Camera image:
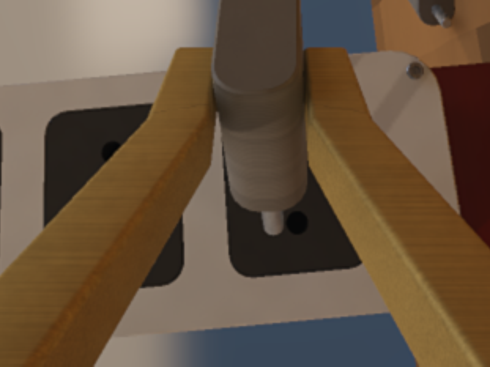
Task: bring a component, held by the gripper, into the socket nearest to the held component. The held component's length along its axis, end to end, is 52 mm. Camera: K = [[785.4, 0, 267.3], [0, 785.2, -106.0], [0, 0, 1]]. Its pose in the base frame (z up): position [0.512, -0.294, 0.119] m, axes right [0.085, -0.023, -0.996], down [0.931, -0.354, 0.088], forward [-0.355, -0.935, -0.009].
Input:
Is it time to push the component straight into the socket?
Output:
No. Swing the component's back end 3° to the right and 33° toward the bottom of the picture, pivoting on its tip. Twist it 5° anticlockwise, as seen from its back end. Move the component 4 mm to the right and 2 mm toward the top of the picture. Then guide it straight in.
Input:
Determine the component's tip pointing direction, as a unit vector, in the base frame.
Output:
[0.55, -0.83, 0.00]
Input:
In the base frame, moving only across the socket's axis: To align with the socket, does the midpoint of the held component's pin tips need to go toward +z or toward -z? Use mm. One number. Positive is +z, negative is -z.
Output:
-4
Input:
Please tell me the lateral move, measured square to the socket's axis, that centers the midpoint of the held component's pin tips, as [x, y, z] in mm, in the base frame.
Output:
[-1.5, 0.0, -4.3]
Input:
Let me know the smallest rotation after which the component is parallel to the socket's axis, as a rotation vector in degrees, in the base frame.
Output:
[0, 0, -34]
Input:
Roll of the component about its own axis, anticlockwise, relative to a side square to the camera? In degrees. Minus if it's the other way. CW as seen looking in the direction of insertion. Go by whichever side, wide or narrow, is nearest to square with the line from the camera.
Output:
-7
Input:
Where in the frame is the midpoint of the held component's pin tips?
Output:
(274, 187)
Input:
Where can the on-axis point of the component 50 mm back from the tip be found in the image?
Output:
(258, 27)
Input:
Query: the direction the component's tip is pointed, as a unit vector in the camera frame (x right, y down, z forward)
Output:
[0.07, 0.81, 0.58]
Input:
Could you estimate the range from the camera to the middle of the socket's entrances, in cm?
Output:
19.4 cm
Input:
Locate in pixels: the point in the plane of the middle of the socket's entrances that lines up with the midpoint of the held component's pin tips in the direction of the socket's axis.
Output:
(275, 187)
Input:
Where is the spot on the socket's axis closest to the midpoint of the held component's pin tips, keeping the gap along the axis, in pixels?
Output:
(293, 178)
